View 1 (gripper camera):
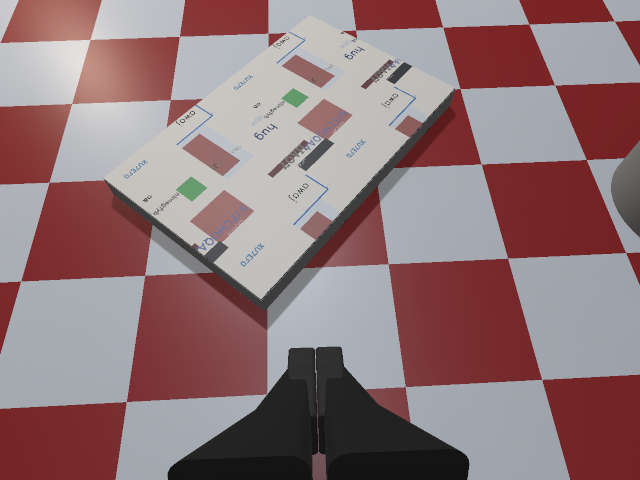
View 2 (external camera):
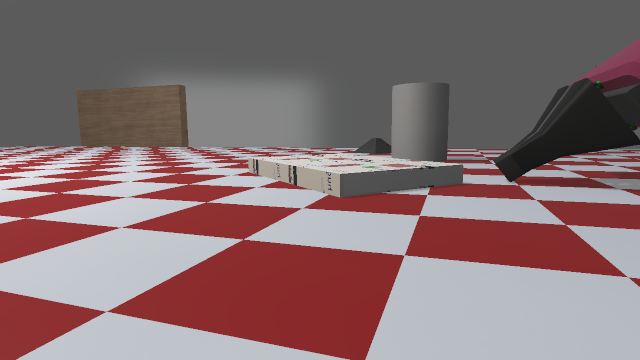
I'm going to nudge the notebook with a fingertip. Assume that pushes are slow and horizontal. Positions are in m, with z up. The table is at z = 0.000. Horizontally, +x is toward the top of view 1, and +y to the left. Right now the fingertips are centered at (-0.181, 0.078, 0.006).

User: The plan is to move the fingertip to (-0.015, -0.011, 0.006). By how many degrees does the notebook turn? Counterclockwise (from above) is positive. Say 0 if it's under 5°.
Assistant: 0
